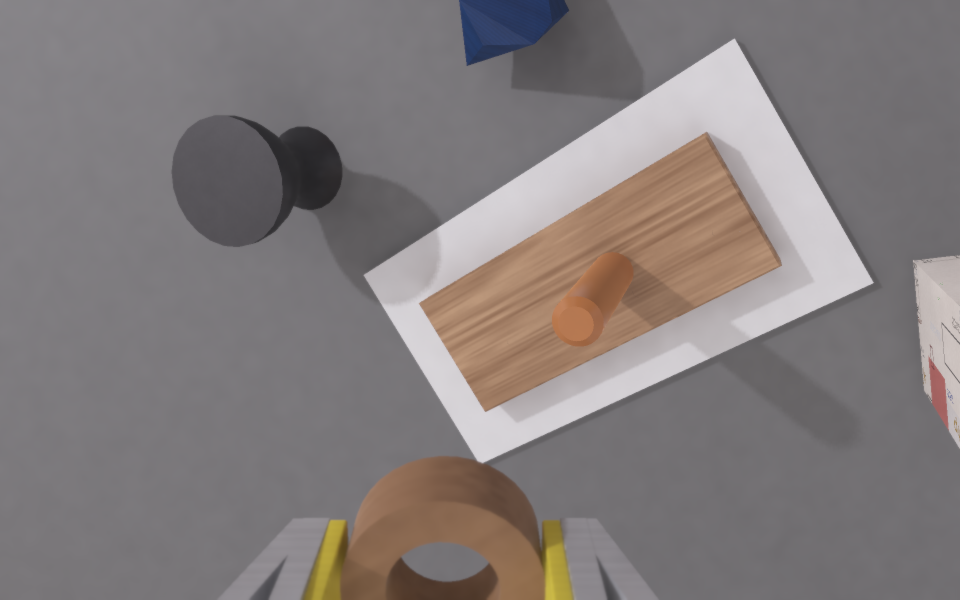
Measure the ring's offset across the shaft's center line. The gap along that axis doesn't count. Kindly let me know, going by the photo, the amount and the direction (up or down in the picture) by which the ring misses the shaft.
Down, 7.5 mm
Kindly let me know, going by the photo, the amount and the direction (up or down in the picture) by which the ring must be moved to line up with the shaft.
Up, 7.5 mm
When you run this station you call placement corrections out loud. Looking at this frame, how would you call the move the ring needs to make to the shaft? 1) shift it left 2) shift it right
2
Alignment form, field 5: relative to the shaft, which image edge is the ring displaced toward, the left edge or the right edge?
Left edge
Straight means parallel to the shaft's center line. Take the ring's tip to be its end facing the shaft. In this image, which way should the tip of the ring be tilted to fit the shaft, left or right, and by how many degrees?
Right, 18.6 degrees
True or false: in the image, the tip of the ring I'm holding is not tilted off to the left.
False
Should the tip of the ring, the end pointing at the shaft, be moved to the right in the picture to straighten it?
Yes
